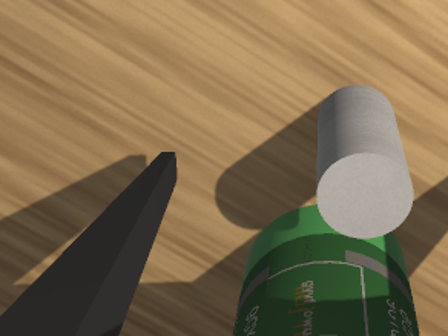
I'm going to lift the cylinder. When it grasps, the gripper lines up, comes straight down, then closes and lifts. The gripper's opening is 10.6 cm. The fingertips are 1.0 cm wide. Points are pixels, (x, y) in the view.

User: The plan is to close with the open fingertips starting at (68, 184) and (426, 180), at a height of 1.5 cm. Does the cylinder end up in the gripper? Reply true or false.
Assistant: false
